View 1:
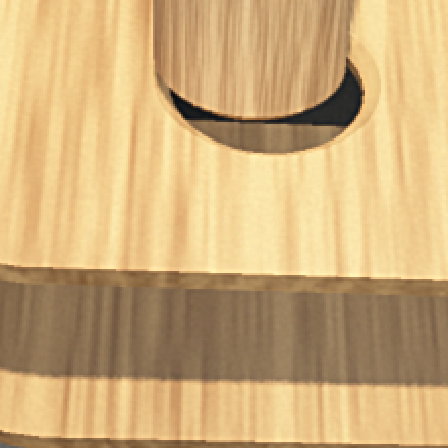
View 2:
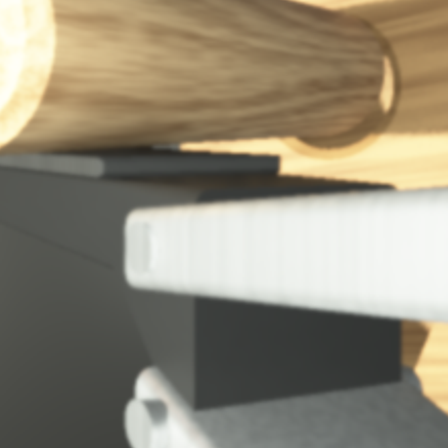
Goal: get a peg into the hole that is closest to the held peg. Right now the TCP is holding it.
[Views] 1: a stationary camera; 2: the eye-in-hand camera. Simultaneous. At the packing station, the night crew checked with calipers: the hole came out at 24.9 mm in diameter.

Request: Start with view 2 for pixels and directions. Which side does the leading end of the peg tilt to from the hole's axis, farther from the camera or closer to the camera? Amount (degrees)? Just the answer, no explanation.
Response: farther, 3°
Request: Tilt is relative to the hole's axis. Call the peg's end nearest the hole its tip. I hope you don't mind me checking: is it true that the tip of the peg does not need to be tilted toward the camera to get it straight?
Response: No
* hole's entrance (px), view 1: [267, 77]
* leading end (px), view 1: [249, 70]
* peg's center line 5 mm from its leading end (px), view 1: [250, 36]
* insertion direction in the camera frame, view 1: [-0.10, 0.58, 0.81]
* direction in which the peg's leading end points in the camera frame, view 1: [-0.11, 0.63, 0.77]
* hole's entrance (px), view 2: [325, 85]
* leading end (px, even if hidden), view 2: [324, 73]
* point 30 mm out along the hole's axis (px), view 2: [254, 81]
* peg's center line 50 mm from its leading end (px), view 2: [209, 62]
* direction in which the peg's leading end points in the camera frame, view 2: [0.60, -0.01, 0.80]
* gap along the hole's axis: 0.8 mm
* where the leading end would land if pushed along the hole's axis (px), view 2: [325, 73]
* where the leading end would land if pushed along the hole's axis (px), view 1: [248, 74]
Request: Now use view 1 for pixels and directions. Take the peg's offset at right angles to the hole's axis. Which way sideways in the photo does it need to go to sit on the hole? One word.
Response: right
